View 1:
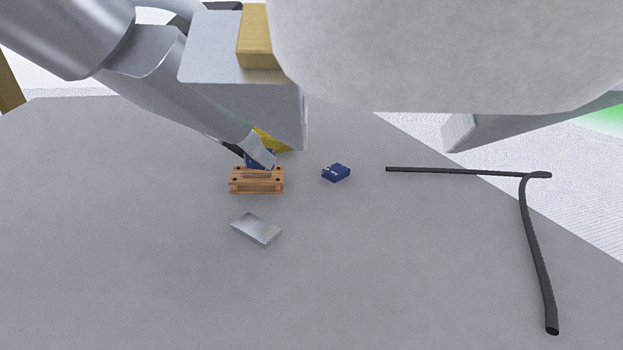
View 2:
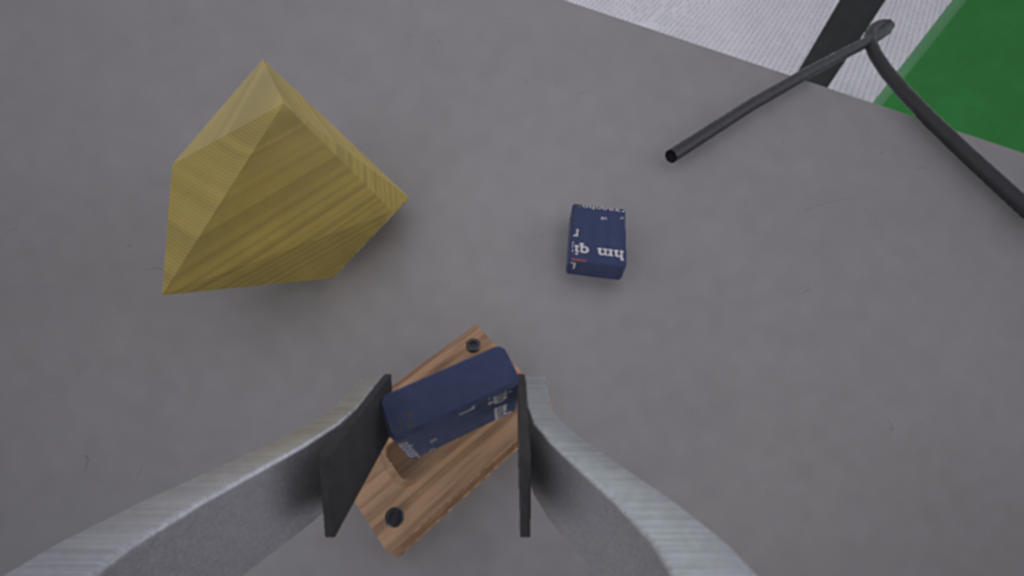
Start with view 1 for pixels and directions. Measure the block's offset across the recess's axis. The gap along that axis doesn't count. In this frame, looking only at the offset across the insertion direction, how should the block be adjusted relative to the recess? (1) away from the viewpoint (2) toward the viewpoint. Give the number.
1

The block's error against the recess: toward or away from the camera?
Toward

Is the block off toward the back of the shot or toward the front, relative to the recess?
Toward the front

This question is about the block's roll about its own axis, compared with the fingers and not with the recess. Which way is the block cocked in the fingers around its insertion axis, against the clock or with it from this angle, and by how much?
Against the clock, 26°

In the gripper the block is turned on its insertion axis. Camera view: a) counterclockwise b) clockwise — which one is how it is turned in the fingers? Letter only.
a

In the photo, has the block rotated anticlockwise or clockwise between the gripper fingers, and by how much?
It has rotated 26° anticlockwise between the fingers.

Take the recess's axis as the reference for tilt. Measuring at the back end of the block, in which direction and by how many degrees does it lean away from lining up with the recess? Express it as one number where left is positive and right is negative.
+3°

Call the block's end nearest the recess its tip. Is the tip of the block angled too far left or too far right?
Too far right

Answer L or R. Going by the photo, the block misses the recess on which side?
R

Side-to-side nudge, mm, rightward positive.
-3.4 mm

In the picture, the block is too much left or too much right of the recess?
Too much right

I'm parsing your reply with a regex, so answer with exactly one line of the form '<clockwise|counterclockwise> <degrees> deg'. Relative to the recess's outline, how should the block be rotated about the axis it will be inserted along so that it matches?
counterclockwise 16 deg

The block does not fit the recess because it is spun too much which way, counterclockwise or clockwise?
clockwise

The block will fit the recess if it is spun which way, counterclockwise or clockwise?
counterclockwise
